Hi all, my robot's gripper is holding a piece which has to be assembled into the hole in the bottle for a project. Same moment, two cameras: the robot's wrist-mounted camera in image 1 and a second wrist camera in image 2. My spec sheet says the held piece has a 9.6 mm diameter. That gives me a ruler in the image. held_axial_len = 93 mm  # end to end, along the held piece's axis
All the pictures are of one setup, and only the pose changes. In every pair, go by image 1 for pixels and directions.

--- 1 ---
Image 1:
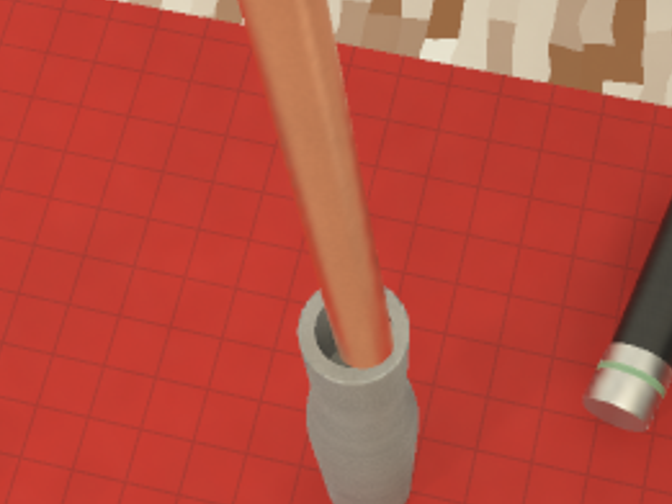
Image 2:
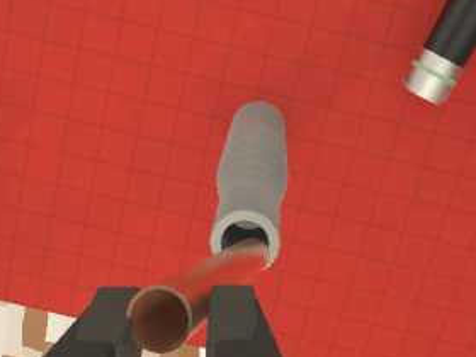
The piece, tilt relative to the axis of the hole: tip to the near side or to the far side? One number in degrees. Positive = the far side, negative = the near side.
-17
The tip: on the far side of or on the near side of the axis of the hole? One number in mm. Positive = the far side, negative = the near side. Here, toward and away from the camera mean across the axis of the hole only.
-3.0
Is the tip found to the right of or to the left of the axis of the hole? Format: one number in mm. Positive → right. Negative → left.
1.8

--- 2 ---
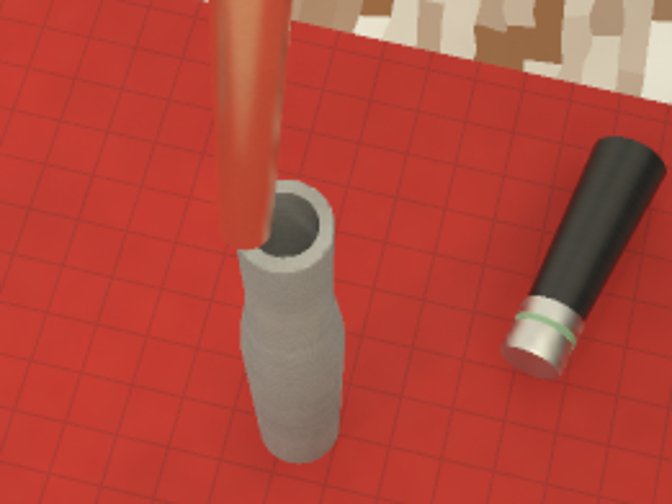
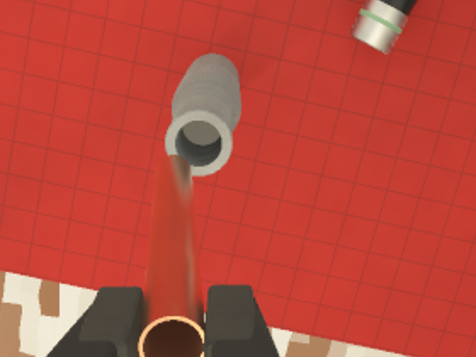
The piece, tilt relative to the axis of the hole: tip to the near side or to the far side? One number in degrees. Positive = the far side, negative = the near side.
2
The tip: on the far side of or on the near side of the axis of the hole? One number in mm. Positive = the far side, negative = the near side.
-4.4
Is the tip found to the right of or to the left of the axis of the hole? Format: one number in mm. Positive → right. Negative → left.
-6.8

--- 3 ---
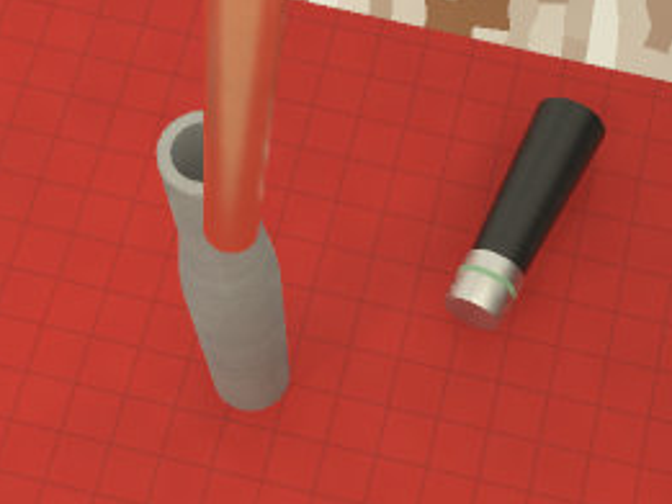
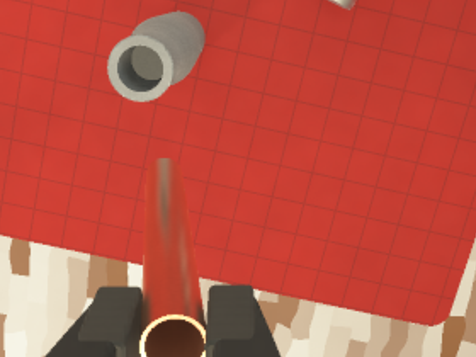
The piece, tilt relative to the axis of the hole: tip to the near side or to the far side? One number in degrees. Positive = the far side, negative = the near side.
2
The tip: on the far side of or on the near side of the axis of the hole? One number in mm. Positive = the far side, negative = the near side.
-26.8
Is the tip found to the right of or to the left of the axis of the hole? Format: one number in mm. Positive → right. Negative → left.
2.1

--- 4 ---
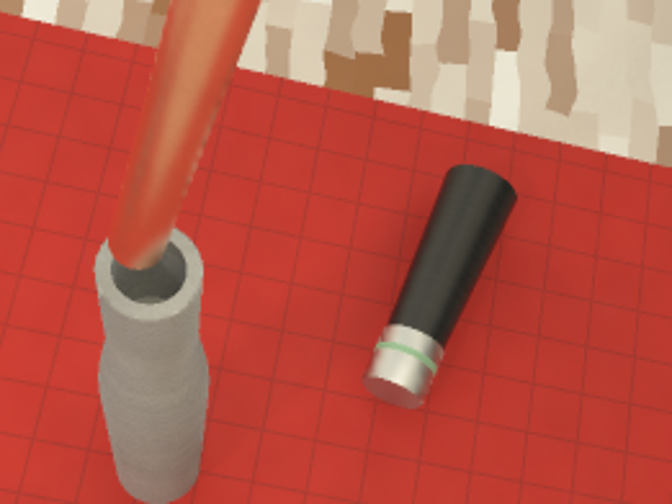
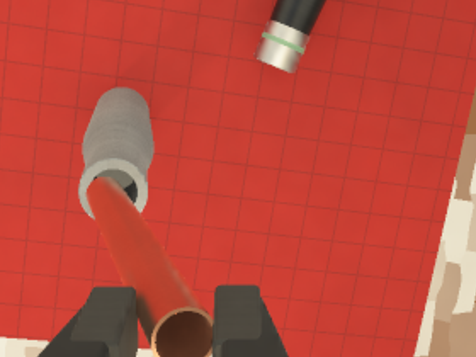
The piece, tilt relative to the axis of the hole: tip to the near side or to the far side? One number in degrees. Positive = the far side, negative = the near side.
0
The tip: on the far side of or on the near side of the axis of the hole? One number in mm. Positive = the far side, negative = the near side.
1.6
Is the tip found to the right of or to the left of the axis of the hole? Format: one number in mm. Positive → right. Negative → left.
-1.8

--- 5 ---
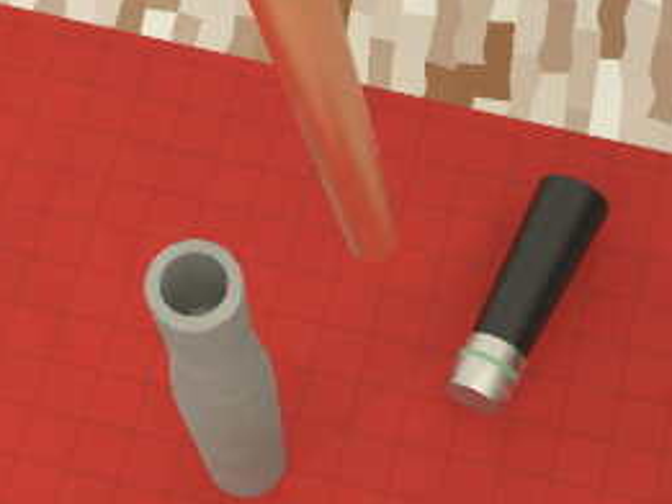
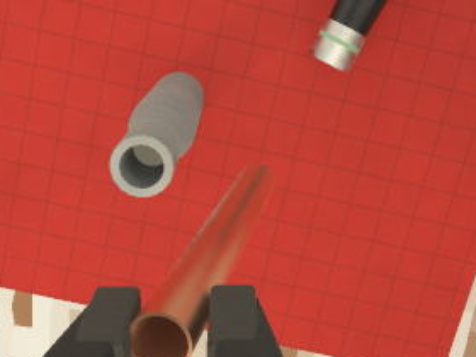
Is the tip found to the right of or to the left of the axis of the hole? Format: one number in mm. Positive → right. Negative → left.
32.9

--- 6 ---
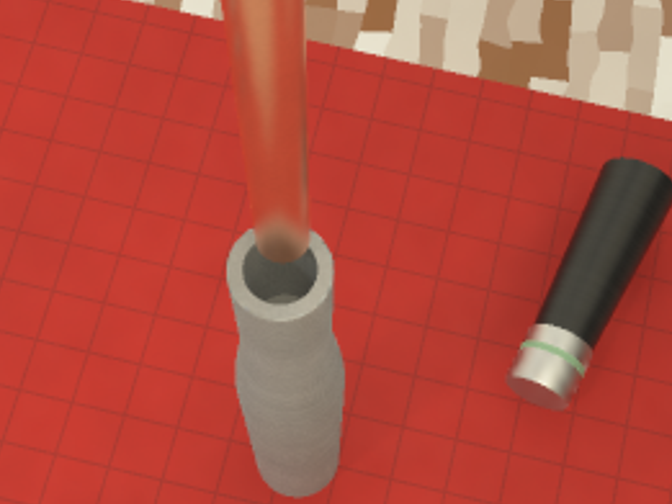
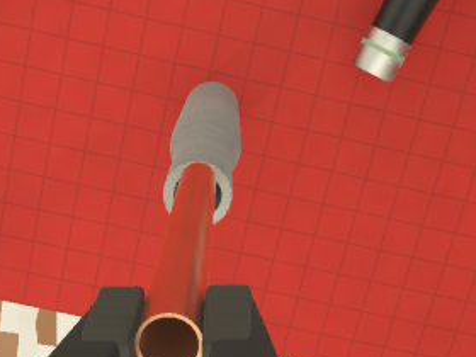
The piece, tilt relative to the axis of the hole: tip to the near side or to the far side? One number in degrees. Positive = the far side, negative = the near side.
0
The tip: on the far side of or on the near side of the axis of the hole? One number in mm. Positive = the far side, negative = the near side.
4.8
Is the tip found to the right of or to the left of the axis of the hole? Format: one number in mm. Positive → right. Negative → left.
0.9
